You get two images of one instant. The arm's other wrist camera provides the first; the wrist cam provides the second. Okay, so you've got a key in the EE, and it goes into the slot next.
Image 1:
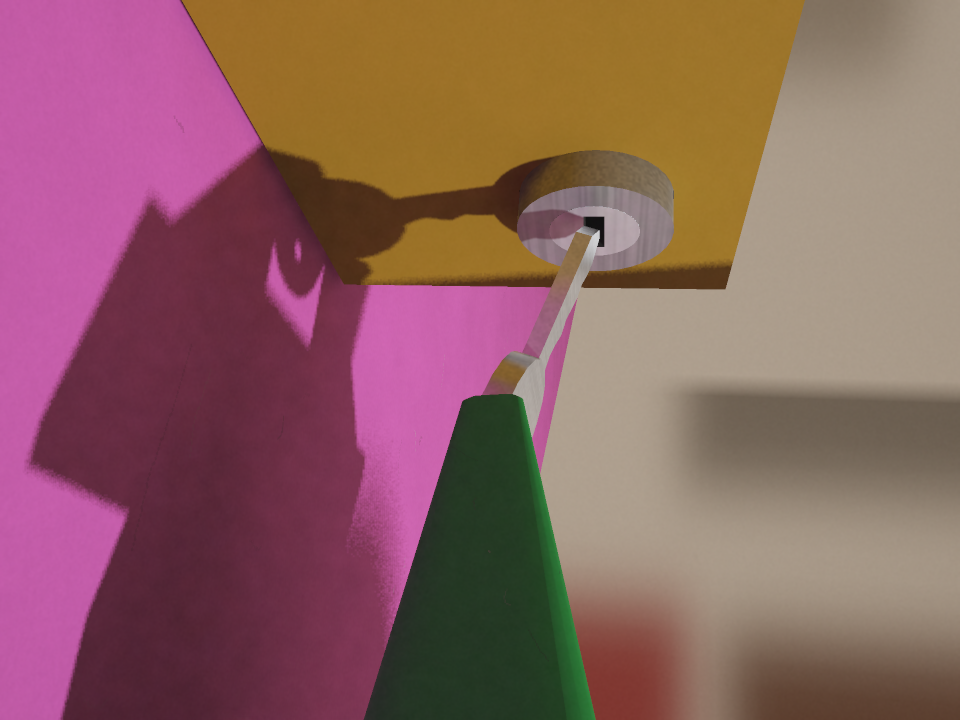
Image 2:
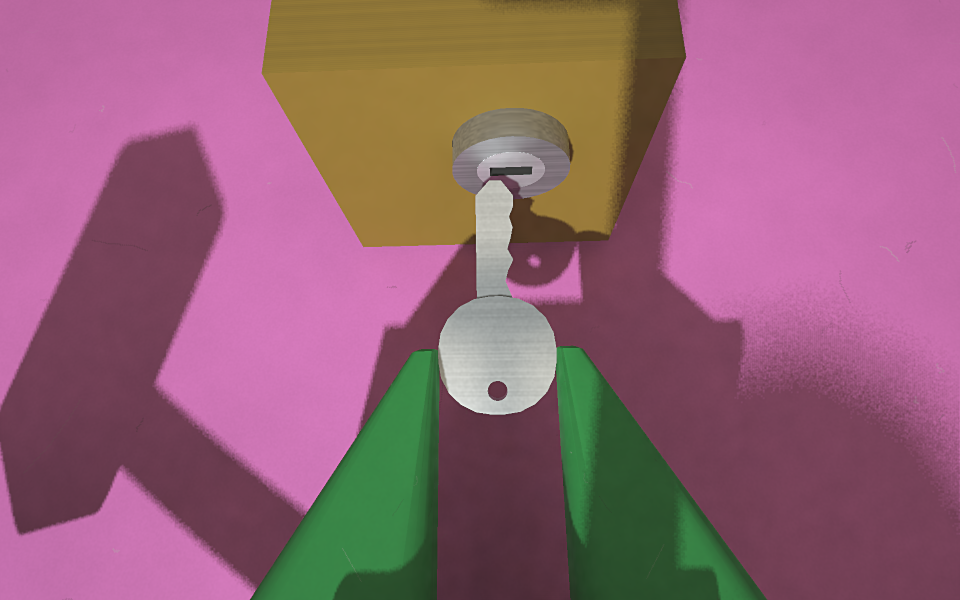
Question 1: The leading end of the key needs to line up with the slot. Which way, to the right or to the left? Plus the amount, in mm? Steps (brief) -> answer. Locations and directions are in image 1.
Tip at (591, 232), slot at (594, 232)
Gap along the axis ≈ 2.2 mm
Pushed straight in, it lands at (592, 220)
Its miss has a component of 2.7 px to the left
Scale that way ≈ 6.61 px/mm
Offset = 2.7 / 6.61 = 0.4 mm
Answer: 0.4 mm right

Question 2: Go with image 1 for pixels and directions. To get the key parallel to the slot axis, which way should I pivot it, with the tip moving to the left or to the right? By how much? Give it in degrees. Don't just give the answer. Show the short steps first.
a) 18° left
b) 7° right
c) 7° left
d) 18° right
Tip at (591, 232)
20 mm back along its center line: (541, 345)
If it were straight, that would be at (586, 353)
The difference has a component of 45.0 px to the left
At about 7.13 px/mm, that's 45.0 / 7.13 = 6.3 mm
Its tail end leans asin(6.3 / 20) = 18° that way, so its tip points to the right
Answer: a

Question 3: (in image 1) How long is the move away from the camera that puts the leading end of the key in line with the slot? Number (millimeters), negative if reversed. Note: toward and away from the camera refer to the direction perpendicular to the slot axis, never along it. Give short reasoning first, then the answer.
Image 1: tip at (591, 232), slot at (594, 232)
Image 2: tip at (494, 181), slot at (510, 171)
Let g be the gap along the axis, d the offset away from image 1's camera, and s the offset to the right in image 1
s ≈ -0.4 mm
In image 1 it looks 0.1 mm out along the axis: 0.84 g + 0.54 d = 0.1
In image 2 it looks -3.3 mm across the axis (right is positive): 1.0 d + 0.06 s = -3.3
Solving: g = 2.2 mm, d = -3.3 mm
Answer: 3.3
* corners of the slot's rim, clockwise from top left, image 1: (583, 216), (604, 216), (604, 246), (584, 246)
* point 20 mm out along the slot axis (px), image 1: (589, 349)
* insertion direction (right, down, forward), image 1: [0.09, -0.91, 0.40]
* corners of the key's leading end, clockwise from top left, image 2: (489, 180), (500, 180), (500, 182), (489, 183)
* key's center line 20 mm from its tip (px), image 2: (496, 280)
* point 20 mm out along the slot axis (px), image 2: (514, 262)
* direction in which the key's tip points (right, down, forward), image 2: [-0.01, -1.00, 0.00]
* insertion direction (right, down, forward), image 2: [-0.01, -0.95, 0.32]
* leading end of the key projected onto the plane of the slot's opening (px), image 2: (494, 172)

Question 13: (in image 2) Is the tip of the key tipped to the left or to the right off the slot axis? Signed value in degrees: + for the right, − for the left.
1

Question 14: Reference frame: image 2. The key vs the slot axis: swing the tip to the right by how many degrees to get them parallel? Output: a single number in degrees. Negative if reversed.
-1

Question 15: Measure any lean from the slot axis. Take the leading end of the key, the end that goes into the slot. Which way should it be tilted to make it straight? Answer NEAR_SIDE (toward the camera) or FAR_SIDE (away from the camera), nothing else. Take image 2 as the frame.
FAR_SIDE

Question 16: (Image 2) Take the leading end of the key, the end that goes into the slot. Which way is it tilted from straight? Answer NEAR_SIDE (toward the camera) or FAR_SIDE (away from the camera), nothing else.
NEAR_SIDE
